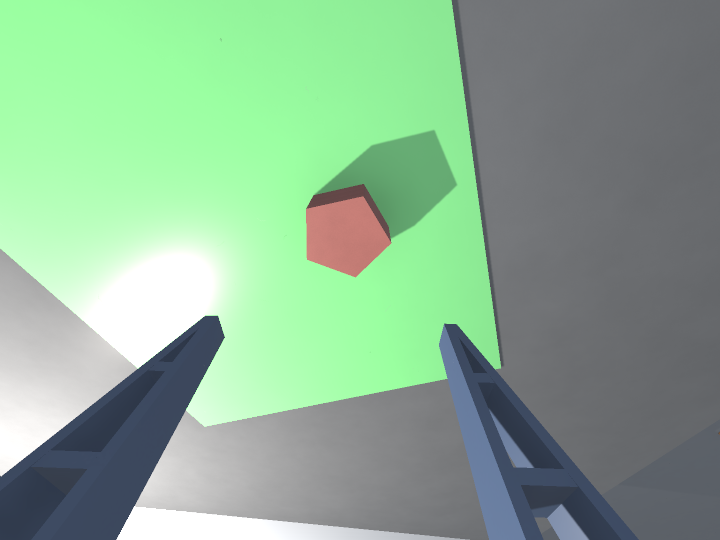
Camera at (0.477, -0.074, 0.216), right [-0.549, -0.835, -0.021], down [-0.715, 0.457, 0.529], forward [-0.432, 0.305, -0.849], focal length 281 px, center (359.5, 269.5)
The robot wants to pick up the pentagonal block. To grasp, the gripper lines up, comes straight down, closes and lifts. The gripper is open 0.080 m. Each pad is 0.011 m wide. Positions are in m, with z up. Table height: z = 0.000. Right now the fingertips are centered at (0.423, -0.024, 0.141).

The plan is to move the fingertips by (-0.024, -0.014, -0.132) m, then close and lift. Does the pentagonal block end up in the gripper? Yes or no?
No

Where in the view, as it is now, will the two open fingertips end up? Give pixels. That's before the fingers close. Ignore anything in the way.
(331, 221) and (433, 225)

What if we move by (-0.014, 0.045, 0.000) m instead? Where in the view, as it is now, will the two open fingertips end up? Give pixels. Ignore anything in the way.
(175, 388) and (358, 395)

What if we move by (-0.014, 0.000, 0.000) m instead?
(249, 349) and (456, 357)

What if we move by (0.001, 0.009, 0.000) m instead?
(202, 335) and (417, 343)

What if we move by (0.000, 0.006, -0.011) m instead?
(223, 313) and (422, 320)
